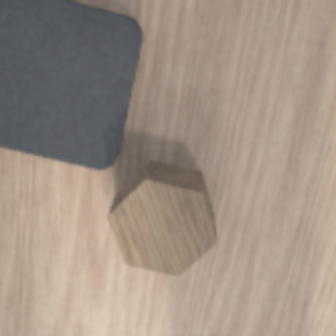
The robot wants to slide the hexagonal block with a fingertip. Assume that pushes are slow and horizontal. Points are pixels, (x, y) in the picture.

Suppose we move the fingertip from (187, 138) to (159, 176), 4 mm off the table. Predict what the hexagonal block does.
It slides, and turns counterclockwise by about 15° (seen from above).
